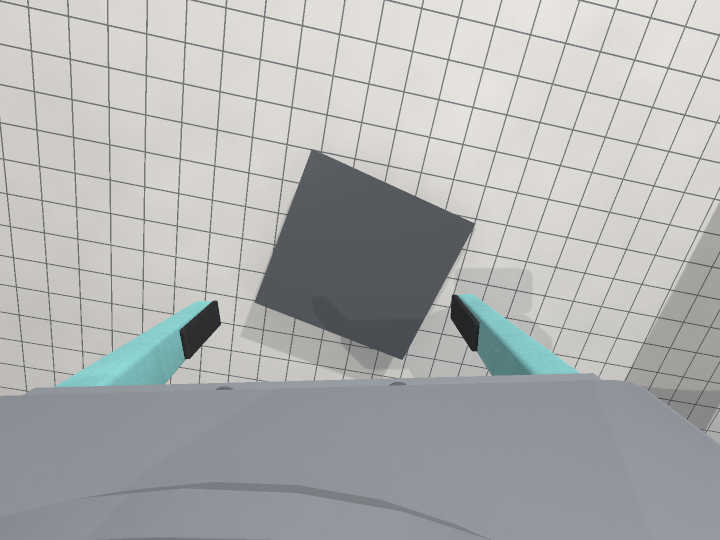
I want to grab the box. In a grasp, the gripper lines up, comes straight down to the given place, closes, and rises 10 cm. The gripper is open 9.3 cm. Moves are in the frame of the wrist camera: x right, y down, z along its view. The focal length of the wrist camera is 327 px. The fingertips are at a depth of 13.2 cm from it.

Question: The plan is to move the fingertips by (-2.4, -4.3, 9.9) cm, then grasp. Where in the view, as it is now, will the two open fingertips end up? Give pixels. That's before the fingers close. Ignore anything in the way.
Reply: (245, 233) and (377, 229)

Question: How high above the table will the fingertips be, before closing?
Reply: 0.9 cm

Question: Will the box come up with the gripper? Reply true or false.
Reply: false

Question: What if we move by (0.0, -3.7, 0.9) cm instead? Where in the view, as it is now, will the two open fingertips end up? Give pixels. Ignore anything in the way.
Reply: (228, 223) and (445, 218)

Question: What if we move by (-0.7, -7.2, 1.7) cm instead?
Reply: (220, 149) and (425, 144)
